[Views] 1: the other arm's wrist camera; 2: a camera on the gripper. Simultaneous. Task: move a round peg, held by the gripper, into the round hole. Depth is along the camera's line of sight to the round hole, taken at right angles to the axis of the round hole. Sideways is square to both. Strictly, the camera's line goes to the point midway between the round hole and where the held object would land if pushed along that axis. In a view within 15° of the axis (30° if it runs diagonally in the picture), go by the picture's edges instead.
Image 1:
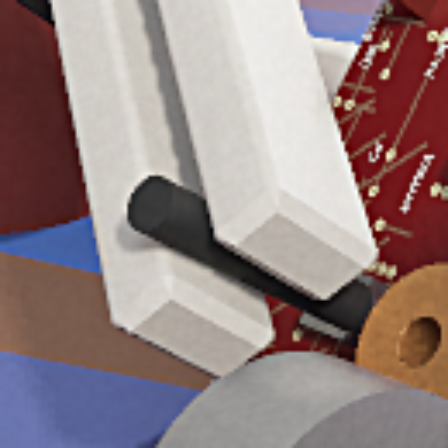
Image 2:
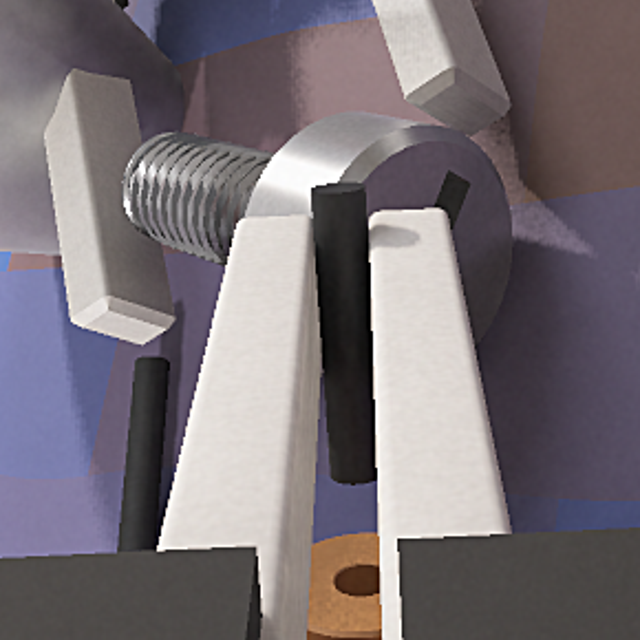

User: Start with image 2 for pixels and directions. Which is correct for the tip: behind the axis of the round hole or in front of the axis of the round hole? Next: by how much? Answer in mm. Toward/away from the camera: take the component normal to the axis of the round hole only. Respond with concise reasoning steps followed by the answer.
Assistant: Image 2: tip at (356, 473), round hole at (362, 579)
Image 1: tip at (351, 305), round hole at (418, 341)
Let g be the gap along the axis, d the offset away from image 2's camera, and s the offset to the right in image 2
s ≈ 0.0 mm
In image 2 it looks 9.4 mm out along the axis: 0.85 g + 0.53 d = 9.4
In image 1 it looks 7.3 mm out along the axis: 0.71 g - 0.61 d + 0.35 s = 7.3
Solving: g = 10.7 mm, d = 0.5 mm
Answer: behind, 0.5 mm
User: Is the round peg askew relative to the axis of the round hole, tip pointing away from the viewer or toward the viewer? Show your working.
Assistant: If it were straight, the round peg would be seen about 62° from end-on
It's seen about 67° from end-on
Its rear end leans 67 - 62 = 5° away from the viewer, so its tip points toward the viewer
Answer: toward
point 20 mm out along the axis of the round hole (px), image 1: (285, 262)
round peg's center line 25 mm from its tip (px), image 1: (169, 213)
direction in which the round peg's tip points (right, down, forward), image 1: [0.53, 0.24, 0.81]
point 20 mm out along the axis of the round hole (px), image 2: (351, 385)
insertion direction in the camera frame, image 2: [0.05, 0.97, 0.23]
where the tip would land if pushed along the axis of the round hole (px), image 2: (363, 575)
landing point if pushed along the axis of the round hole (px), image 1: (420, 345)
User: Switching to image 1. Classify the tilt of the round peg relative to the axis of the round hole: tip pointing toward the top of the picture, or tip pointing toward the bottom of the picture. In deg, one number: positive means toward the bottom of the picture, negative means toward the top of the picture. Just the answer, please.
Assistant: -2
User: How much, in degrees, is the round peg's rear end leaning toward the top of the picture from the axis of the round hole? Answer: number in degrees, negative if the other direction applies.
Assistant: -2
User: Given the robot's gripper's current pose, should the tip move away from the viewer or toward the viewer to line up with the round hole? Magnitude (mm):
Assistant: away, 0.5 mm
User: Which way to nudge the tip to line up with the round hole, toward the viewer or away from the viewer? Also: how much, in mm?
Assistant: away, 0.5 mm
